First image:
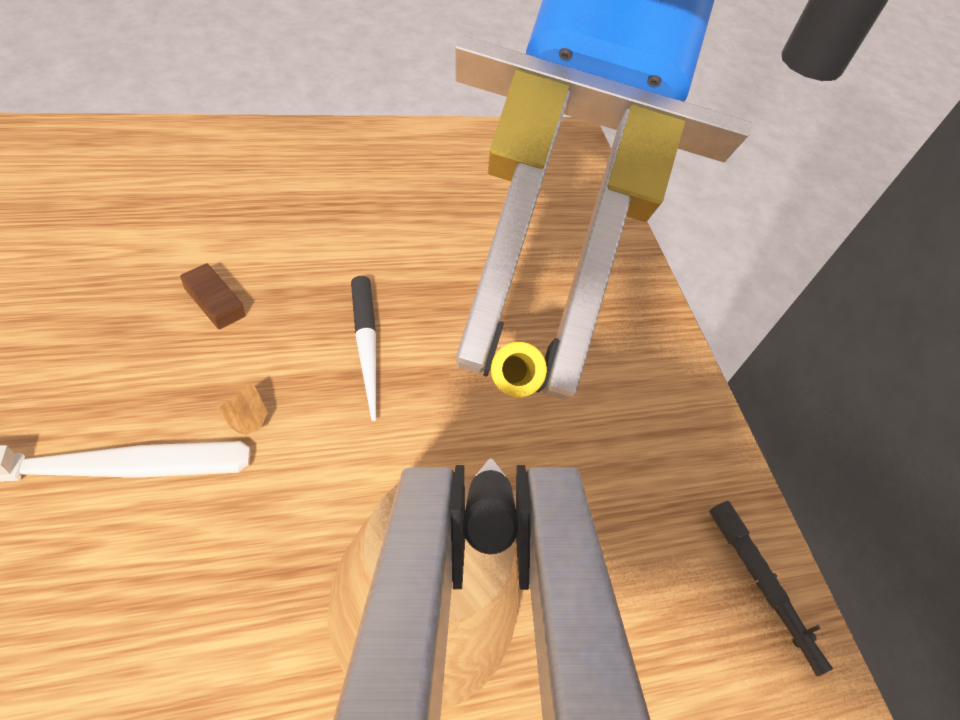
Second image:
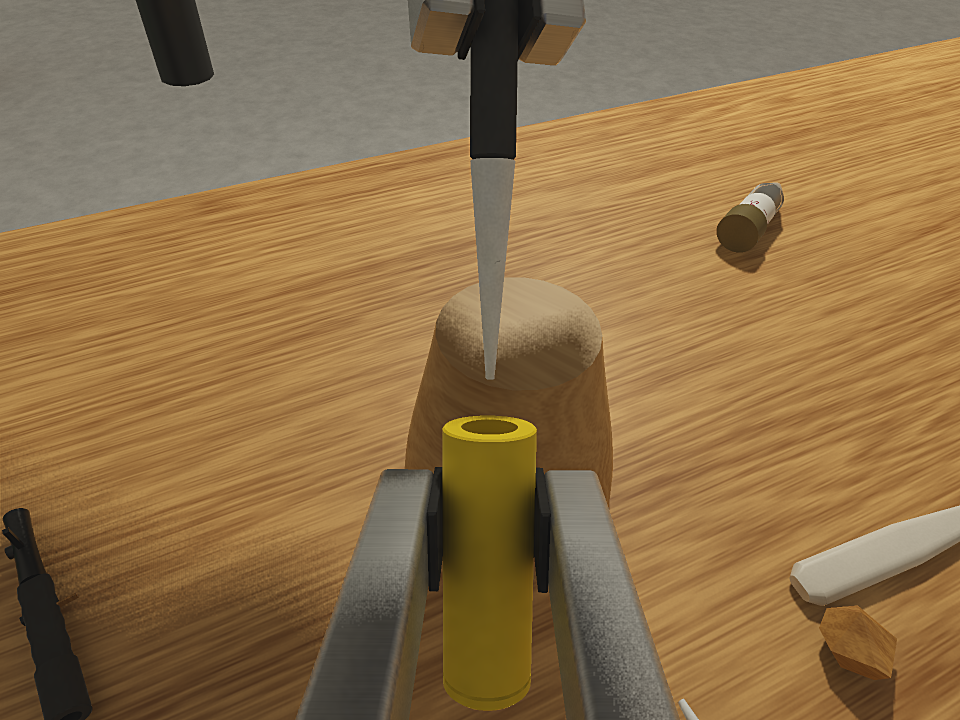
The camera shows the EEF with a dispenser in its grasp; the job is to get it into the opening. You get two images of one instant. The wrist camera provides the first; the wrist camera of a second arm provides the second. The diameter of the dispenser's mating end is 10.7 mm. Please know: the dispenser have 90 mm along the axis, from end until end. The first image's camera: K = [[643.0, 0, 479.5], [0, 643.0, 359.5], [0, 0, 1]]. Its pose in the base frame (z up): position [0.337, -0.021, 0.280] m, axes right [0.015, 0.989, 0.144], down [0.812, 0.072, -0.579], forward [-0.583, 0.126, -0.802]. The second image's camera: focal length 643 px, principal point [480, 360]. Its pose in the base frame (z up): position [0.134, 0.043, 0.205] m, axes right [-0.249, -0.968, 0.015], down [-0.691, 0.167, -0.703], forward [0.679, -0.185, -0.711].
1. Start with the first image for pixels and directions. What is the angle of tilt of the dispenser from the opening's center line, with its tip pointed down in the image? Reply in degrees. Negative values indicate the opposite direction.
0

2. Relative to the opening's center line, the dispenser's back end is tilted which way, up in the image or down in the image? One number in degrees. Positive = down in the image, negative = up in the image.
0

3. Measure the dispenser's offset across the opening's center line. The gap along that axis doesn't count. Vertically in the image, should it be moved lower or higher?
Higher

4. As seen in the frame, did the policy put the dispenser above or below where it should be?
Below

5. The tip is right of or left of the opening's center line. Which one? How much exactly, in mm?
left, 9.6 mm

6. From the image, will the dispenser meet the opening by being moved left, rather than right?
No
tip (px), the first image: [490, 461]
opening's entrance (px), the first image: [518, 369]
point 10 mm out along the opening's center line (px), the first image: [520, 369]
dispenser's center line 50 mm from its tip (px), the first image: [490, 489]
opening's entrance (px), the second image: [489, 426]
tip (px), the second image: [490, 378]
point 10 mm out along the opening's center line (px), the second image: [490, 377]
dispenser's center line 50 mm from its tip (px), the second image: [492, 171]
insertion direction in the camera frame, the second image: [-0.01, 0.99, 0.16]
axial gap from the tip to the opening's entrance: 3.5 mm
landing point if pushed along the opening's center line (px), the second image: [489, 392]
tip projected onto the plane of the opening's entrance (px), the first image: [490, 460]
